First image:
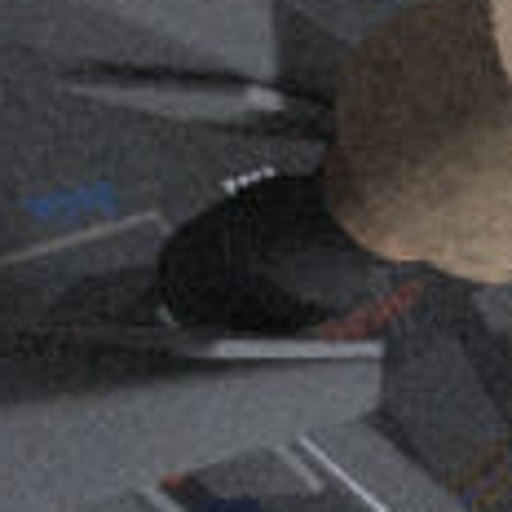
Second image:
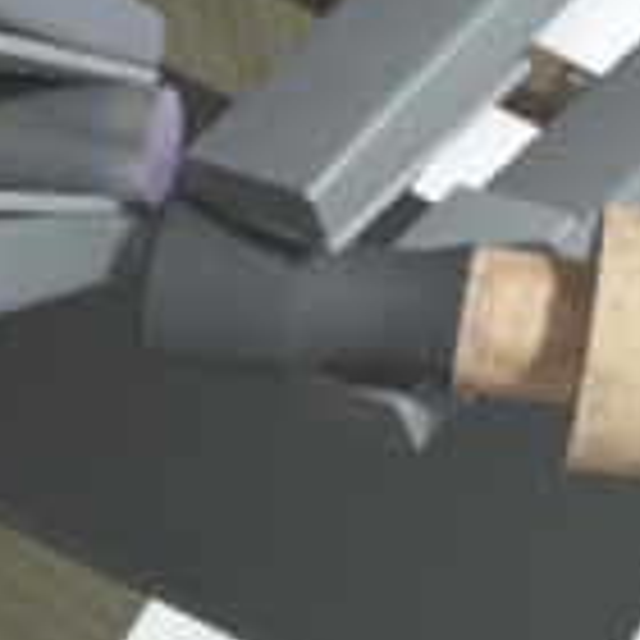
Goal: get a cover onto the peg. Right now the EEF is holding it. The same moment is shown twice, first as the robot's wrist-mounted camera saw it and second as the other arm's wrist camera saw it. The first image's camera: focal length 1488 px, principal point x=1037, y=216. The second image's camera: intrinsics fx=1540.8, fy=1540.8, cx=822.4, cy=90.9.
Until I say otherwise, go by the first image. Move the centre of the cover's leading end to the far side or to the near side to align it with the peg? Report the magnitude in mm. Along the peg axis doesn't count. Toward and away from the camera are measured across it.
near side, 13 mm
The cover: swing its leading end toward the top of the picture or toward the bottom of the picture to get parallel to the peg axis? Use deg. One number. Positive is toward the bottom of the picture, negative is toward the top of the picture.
-4
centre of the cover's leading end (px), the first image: x=232, y=285
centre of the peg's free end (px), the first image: x=154, y=376
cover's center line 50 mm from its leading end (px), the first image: x=483, y=139
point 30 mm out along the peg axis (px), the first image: x=302, y=317
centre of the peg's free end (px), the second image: x=163, y=146
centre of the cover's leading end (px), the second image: x=163, y=276
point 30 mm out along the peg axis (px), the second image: x=432, y=173
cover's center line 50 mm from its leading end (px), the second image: x=603, y=335
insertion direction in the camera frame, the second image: [-0.98, -0.11, -0.14]
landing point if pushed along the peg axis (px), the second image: x=147, y=274
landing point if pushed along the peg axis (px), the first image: x=224, y=288
